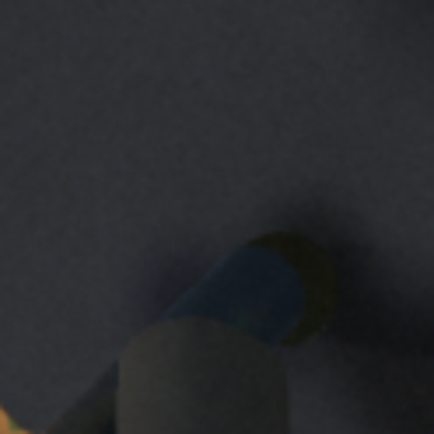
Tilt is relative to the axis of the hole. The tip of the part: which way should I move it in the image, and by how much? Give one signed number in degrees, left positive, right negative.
14°
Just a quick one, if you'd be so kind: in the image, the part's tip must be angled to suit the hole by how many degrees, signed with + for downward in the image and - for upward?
+16°
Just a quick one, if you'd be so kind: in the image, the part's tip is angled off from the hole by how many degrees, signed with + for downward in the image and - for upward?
-16°
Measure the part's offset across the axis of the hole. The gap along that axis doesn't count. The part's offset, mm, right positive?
-1.3 mm
